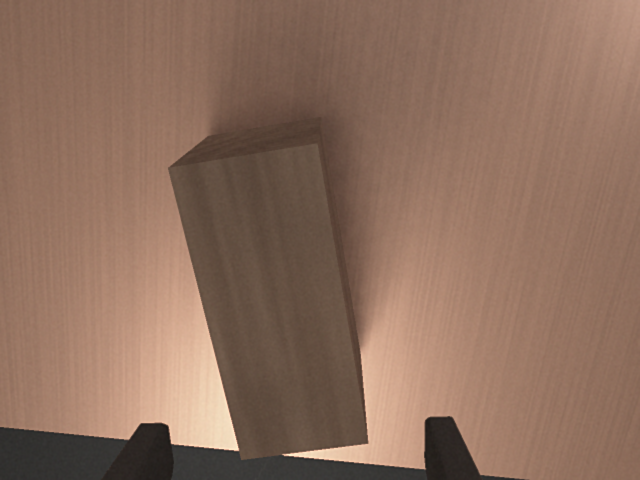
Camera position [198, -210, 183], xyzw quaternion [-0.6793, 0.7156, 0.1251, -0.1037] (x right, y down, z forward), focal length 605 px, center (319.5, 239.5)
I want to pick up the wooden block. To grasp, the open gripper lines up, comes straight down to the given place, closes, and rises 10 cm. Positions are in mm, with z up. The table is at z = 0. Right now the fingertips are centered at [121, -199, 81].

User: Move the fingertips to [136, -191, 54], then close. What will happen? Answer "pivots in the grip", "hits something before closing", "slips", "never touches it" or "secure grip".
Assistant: never touches it

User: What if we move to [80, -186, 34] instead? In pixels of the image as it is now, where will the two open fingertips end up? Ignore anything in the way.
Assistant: [185, 460] and [357, 456]

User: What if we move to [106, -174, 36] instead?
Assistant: [133, 392] and [313, 388]
